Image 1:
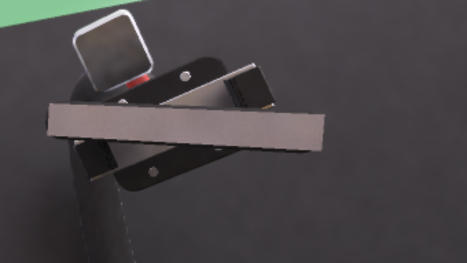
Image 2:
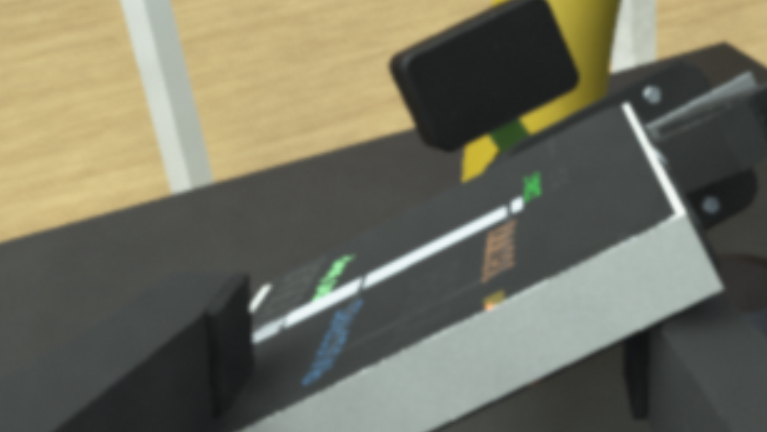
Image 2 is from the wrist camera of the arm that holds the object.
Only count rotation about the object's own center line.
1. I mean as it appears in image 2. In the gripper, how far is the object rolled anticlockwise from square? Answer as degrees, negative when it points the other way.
27.3
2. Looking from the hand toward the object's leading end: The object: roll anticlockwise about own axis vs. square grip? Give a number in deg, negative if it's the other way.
27.3
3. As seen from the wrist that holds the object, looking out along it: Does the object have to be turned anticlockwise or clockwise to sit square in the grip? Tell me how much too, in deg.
27.3 degrees clockwise
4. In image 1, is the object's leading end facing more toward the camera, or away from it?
Toward
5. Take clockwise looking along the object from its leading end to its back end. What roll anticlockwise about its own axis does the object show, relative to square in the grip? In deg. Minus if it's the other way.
-27.3
